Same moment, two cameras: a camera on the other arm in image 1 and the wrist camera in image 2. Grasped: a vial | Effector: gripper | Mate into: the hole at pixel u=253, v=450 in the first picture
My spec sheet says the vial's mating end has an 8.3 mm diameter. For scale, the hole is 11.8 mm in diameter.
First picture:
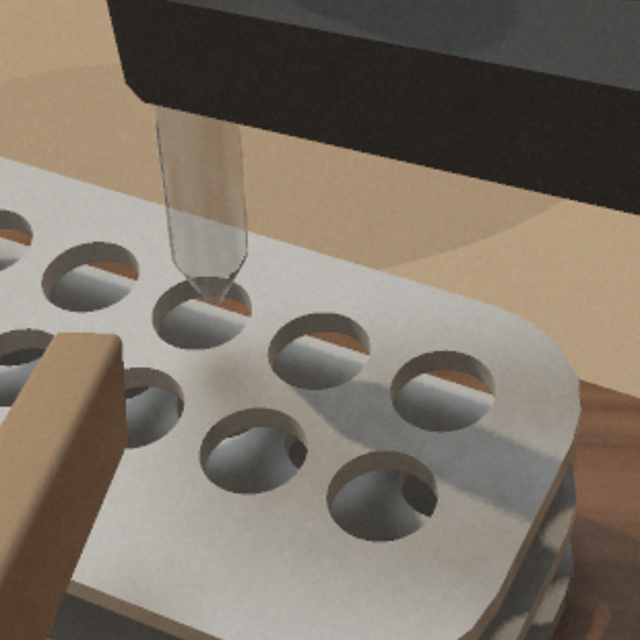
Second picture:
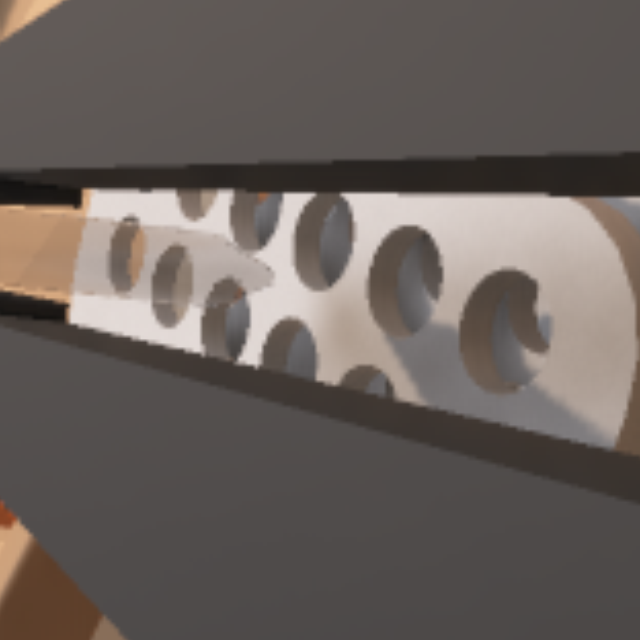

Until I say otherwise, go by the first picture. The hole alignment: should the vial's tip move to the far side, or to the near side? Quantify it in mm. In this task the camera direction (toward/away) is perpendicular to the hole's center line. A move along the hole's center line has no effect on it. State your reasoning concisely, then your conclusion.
The first picture: tip at [214, 297], hole at [253, 450]
The second picture: tip at [268, 276], hole at [362, 419]
Let g be the gap along the axis, d the offset away from the first picture's camera, and s the offset to the right in the first picture
s ≈ -0.6 mm
In the first picture it looks 17.4 mm out along the axis: 0.62 g + 0.78 d = 17.4
In the second picture it looks -14.4 mm across the axis (down is positive): -0.94 d - 0.33 s = -14.4
Solving: g = 8.5 mm, d = 15.5 mm
=> near side, 15.5 mm
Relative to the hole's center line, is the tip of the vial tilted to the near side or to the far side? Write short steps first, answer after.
Tip at [214, 297]
20 mm back along its center line: [201, 163]
If it were straight, that would be at [183, 160]
The difference has a component of 6.2 px to the near side
At about 6.6 px/mm, that's 6.2 / 6.6 = 0.9 mm
Its tail end leans asin(0.9 / 20) = 3° that way, so its tip points to the far side
=> far side
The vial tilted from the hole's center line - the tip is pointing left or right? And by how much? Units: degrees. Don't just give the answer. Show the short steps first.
Tip at [214, 297]
20 mm back along its center line: [201, 163]
If it were straight, that would be at [183, 160]
The difference has a component of 16.6 px right
At about 10.1 px/mm, that's 16.6 / 10.1 = 1.6 mm
Its tail end leans asin(1.6 / 20) = 5° that way, so its tip points left
=> left, 5°
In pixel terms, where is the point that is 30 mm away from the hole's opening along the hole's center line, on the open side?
[210, 253]
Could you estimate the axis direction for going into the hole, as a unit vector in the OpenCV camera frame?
[0.04, 0.65, 0.76]
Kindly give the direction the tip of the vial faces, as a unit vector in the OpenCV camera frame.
[-0.05, 0.63, 0.78]
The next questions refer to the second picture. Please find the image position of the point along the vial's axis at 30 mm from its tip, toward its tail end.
[19, 248]
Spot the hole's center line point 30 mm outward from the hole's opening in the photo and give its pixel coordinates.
[94, 390]
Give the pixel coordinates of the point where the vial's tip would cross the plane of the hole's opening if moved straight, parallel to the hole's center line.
[339, 285]
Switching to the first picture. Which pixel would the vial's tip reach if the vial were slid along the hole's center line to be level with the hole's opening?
[225, 347]
